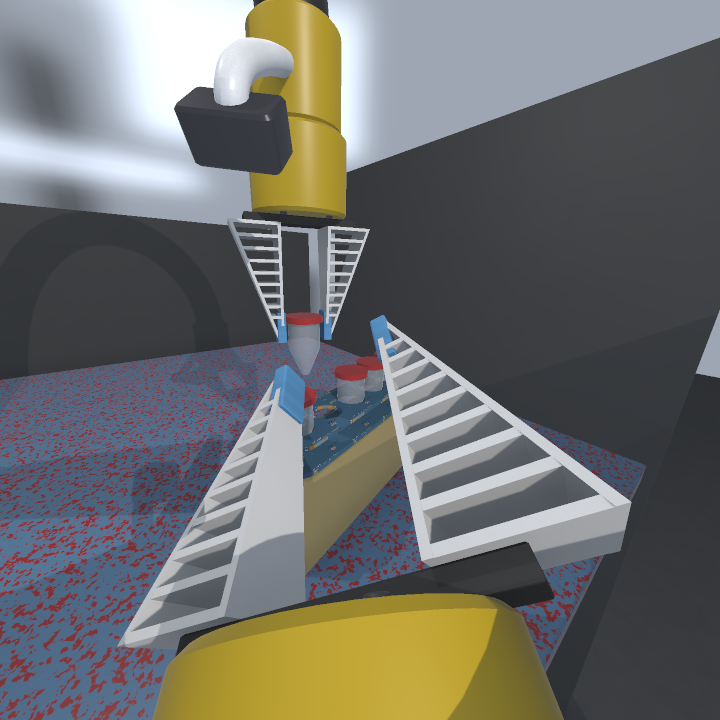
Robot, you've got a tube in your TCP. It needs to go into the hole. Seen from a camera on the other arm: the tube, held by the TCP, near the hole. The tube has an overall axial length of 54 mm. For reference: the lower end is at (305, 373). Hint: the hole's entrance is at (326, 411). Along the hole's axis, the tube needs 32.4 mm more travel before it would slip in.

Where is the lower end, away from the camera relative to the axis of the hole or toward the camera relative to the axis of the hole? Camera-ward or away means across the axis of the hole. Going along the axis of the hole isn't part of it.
Away
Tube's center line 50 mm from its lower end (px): (303, 319)
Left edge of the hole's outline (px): (310, 411)
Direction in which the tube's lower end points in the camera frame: [-0.02, 0.95, 0.30]
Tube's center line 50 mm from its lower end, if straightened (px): (303, 319)
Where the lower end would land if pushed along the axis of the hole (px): (306, 405)
